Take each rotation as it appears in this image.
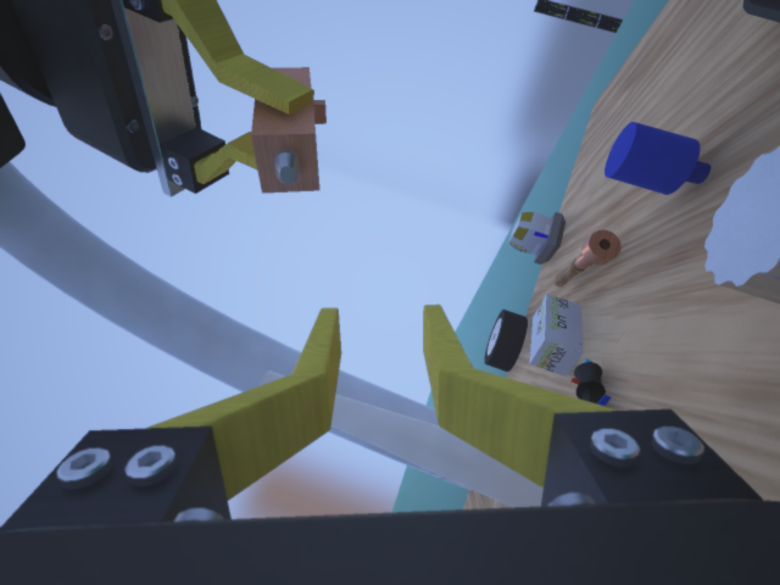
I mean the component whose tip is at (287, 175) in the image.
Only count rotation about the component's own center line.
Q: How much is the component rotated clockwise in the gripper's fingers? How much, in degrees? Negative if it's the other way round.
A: -5.7

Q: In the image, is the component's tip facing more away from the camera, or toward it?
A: Toward
